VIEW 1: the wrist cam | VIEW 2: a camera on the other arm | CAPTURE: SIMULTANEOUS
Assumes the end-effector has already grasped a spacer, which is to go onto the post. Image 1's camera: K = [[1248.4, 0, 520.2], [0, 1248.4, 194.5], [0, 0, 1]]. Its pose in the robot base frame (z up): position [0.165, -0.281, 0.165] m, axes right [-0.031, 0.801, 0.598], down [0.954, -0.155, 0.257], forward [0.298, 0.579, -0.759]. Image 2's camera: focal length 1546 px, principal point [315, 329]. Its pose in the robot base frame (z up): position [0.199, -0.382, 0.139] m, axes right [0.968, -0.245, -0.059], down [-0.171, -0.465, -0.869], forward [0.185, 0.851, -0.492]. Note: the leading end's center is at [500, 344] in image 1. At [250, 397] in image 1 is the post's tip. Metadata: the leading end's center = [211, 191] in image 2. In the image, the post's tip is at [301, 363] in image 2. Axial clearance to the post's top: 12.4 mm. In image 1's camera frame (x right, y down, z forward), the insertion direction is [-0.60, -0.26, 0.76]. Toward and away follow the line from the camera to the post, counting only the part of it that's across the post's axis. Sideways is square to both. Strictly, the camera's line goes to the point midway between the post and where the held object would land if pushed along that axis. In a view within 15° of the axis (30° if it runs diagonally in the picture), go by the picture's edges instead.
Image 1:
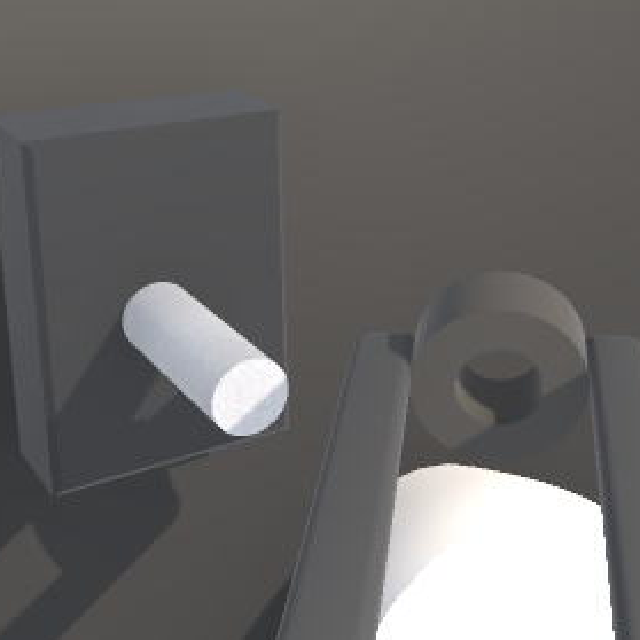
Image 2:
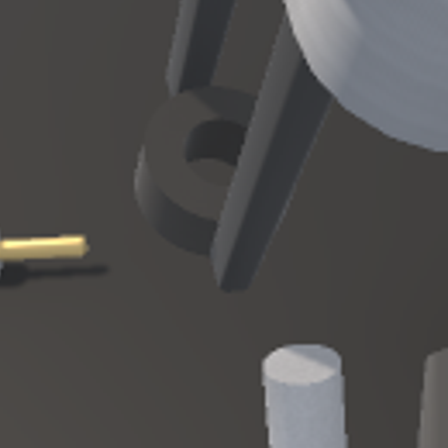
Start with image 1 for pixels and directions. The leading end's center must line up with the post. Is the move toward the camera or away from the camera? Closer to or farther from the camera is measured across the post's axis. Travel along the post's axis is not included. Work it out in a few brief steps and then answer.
Image 1: leading end at [500, 344], post at [250, 397]
Image 2: leading end at [211, 191], post at [301, 363]
Let g be the gap along the axis, d the offset away from image 1's camera, and s the offset downward in image 1
s ≈ -21.4 mm
In image 1 it looks 17.6 mm out along the axis: 0.58 g + 0.81 d + 0.1 s = 17.6
In image 2 it looks 23.1 mm out along the axis: 0.86 g + 0.43 d - 0.27 s = 23.1
Solving: g = 12.4 mm, d = 15.5 mm
=> Toward
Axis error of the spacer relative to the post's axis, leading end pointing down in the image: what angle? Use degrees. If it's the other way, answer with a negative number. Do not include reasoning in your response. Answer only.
-30
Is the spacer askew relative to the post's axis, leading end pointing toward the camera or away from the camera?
Away
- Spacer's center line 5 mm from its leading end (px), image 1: [500, 367]
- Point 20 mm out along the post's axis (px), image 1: [336, 472]
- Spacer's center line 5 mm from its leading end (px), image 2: [217, 170]
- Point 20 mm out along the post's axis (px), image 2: [290, 212]
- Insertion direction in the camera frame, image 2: [0.06, 0.87, 0.49]
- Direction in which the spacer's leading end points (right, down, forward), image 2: [-0.22, 0.45, 0.87]
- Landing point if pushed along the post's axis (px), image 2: [219, 275]
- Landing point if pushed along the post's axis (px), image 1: [442, 310]
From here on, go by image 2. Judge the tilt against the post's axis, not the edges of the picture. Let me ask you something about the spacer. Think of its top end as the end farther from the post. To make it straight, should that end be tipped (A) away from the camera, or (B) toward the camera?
A
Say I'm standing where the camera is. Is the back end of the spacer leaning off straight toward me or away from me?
Toward
